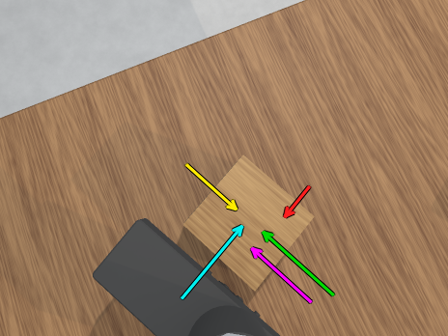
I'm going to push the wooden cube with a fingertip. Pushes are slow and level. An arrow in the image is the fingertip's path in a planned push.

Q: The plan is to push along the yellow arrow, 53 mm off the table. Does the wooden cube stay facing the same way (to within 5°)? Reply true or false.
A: true
